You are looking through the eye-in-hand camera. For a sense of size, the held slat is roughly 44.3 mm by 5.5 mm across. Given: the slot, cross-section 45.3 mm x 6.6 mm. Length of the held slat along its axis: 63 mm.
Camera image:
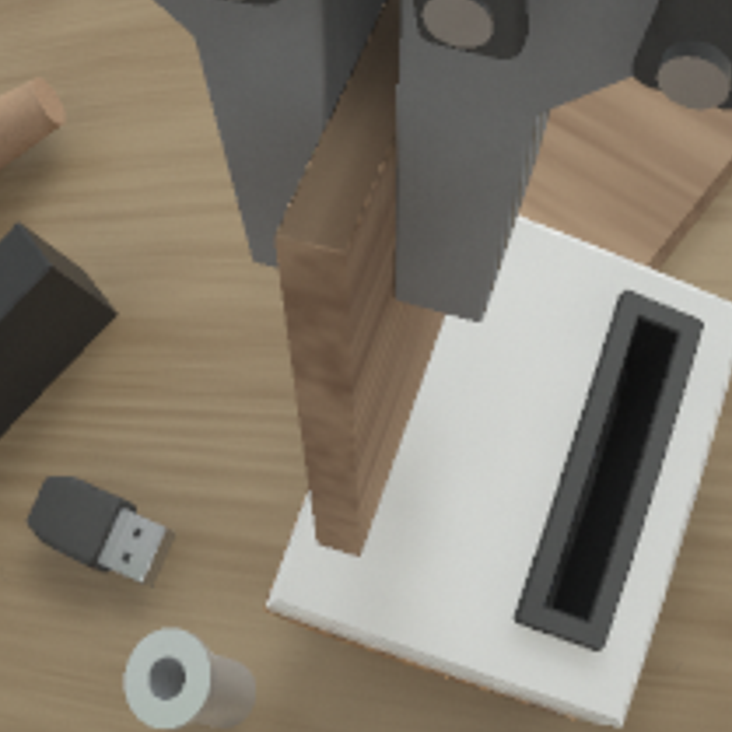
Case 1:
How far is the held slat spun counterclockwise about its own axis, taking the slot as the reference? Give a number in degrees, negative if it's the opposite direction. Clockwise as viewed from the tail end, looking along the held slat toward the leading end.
1

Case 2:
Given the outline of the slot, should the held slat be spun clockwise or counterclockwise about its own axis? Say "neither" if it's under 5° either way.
neither

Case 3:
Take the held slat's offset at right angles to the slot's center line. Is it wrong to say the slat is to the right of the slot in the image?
Yes

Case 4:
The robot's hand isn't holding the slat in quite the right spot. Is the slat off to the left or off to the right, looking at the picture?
It's off to the left.

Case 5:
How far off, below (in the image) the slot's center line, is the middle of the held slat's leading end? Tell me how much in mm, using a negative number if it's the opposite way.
-5.9

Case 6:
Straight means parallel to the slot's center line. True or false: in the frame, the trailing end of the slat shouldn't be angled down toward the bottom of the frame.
False

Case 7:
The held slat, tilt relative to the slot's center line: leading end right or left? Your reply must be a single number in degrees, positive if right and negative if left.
5

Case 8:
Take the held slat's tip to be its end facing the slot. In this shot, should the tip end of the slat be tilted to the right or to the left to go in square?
It should be tilted to the left.

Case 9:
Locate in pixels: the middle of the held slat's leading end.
[395, 395]

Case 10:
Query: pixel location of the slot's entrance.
[615, 465]

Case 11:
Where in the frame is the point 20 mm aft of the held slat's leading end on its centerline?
[396, 311]

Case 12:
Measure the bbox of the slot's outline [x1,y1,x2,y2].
[546, 317, 678, 620]

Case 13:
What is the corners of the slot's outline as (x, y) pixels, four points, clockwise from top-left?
[639, 317], [678, 333], [588, 620], [546, 605]

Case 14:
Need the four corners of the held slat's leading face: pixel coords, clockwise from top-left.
[425, 252], [464, 263], [360, 558], [316, 544]

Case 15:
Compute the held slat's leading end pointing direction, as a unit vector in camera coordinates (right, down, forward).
[-0.01, 0.40, 0.92]

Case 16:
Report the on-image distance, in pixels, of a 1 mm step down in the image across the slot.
6.8

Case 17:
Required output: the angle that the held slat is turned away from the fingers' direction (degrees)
0°

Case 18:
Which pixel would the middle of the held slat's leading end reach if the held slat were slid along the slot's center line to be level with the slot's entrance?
[381, 420]
